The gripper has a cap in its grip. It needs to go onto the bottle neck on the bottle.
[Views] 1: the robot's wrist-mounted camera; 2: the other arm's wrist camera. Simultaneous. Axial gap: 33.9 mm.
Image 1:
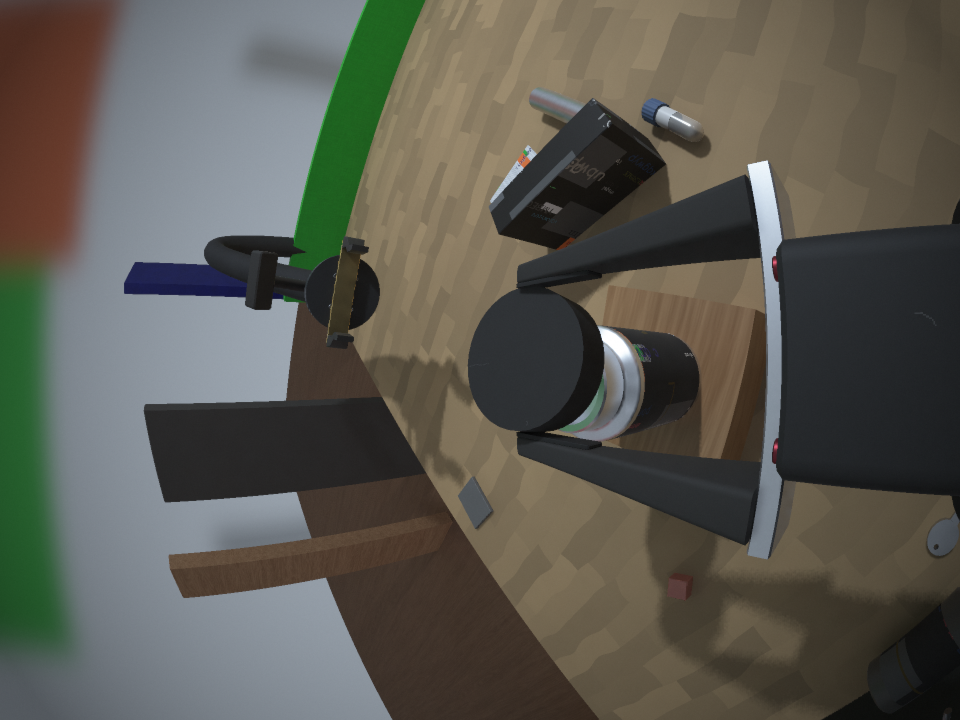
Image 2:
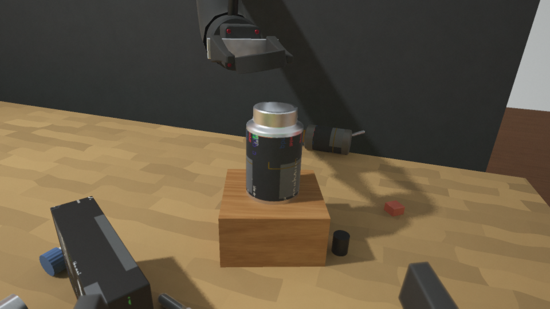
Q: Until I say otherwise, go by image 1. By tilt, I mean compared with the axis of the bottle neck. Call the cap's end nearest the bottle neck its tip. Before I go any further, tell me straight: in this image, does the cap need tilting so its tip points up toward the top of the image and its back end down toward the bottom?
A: Yes
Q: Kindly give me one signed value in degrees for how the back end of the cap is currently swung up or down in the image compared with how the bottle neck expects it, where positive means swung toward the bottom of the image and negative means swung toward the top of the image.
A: -9°
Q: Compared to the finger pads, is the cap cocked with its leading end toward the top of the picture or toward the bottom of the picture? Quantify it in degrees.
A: 9° down
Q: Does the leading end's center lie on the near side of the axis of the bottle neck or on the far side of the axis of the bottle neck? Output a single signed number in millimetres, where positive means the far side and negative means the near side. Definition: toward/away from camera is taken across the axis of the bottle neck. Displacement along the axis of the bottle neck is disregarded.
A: -18.1
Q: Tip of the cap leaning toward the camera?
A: No
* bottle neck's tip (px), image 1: (566, 385)
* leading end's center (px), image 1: (544, 363)
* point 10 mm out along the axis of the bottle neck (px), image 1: (552, 386)
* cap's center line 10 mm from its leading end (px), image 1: (527, 359)
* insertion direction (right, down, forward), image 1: [0.79, 0.00, 0.61]
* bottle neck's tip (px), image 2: (275, 106)
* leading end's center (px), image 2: (261, 69)
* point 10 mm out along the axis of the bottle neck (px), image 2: (276, 96)
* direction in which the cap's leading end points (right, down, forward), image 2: [0.15, 0.94, 0.32]
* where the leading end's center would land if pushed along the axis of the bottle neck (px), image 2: (261, 102)
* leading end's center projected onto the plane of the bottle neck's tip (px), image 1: (597, 363)
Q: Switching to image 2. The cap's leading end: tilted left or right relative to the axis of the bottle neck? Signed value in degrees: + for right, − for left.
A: 11
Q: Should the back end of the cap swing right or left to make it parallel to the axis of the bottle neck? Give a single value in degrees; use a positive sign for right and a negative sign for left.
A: 11
